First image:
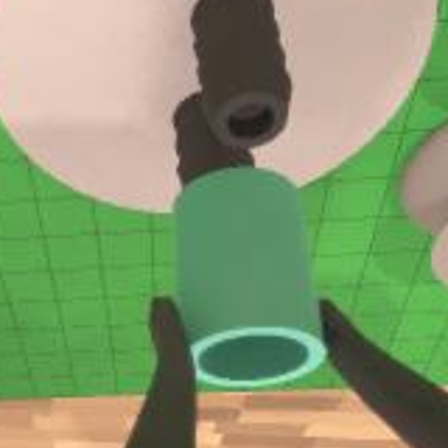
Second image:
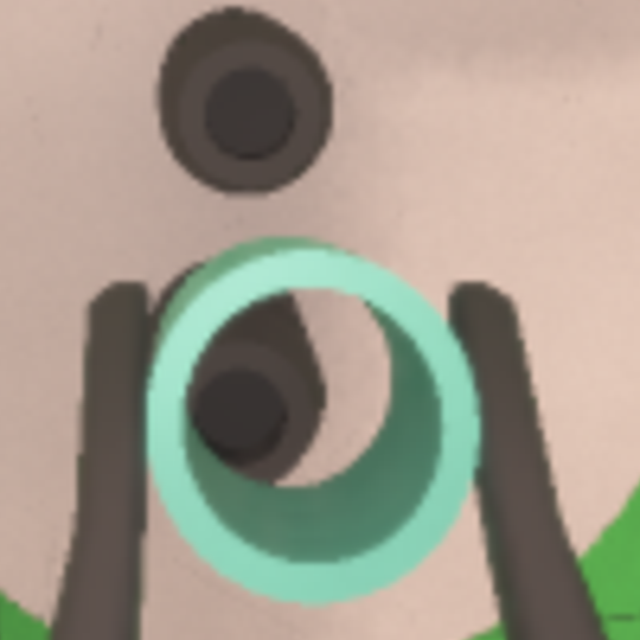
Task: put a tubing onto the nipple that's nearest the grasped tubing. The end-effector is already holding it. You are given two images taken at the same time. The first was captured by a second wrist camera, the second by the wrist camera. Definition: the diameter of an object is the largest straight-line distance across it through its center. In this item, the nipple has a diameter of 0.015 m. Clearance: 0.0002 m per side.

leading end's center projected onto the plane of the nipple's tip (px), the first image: (226, 150)
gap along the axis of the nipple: 13 mm
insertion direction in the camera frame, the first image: [0.04, -0.79, 0.61]
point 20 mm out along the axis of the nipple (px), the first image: (266, 213)
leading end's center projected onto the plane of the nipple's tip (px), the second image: (274, 336)
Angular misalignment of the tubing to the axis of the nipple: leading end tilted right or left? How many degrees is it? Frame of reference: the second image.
1° right
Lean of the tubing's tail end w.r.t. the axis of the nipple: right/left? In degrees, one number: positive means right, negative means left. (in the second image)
-1
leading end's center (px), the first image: (234, 205)
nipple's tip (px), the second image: (239, 417)
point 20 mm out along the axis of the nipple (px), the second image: (252, 494)
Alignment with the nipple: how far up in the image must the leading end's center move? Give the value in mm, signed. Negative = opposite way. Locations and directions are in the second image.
-6
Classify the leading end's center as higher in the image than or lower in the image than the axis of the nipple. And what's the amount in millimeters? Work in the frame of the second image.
6 mm higher
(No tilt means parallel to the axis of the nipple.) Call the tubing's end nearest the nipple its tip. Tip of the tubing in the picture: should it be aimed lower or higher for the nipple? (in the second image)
higher
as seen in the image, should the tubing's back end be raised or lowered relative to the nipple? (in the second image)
it should be lowered.
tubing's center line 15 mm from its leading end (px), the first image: (244, 287)
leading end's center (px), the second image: (285, 374)
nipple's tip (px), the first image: (250, 121)
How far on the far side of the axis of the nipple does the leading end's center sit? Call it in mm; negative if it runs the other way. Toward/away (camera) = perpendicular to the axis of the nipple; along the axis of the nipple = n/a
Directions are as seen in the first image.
5
